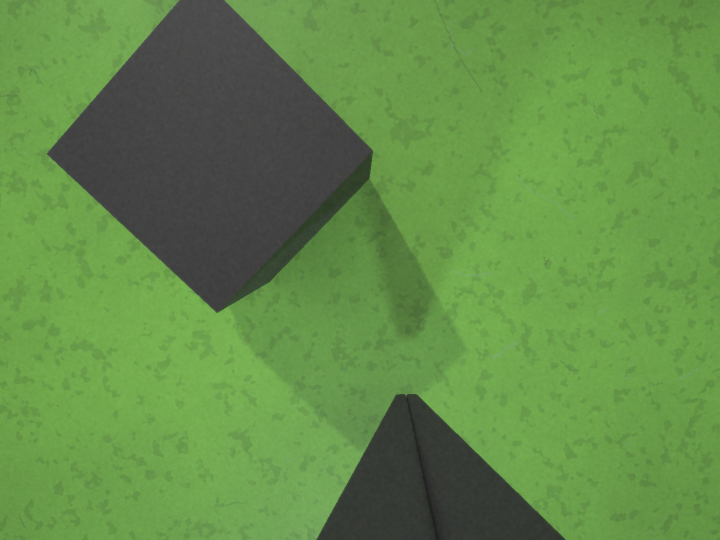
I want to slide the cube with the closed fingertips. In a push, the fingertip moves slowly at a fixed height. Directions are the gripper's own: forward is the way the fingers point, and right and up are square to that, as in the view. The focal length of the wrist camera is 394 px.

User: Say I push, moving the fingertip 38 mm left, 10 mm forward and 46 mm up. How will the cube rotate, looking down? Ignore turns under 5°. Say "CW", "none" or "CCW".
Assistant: CW

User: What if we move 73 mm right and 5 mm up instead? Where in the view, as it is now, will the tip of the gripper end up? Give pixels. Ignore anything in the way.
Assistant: [704, 384]
